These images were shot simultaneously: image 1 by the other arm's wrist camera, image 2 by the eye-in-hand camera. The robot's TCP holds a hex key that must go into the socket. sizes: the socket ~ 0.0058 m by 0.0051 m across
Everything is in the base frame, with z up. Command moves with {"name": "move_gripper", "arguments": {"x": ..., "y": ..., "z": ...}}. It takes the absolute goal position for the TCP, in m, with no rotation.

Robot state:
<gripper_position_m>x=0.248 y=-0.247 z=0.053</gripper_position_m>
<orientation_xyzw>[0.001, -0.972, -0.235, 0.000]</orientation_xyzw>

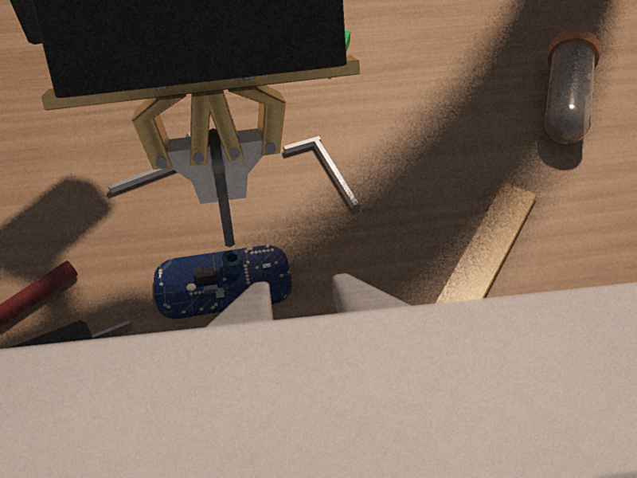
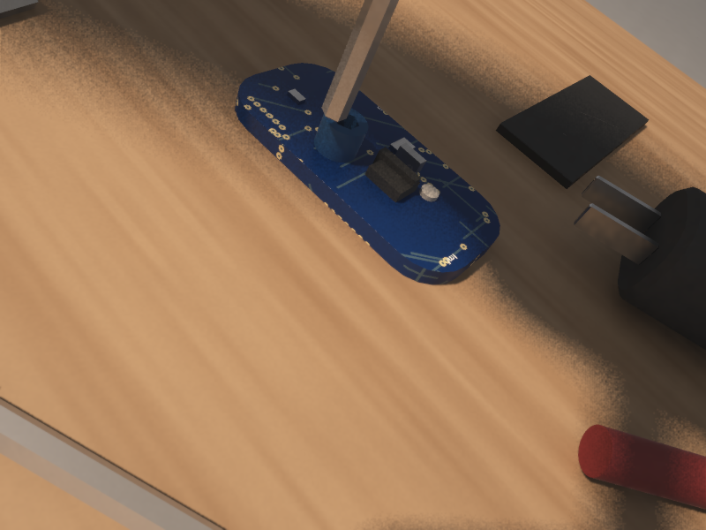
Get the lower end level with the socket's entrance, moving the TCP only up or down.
{"name": "move_gripper", "arguments": {"x": 0.248, "y": -0.247, "z": 0.049}}
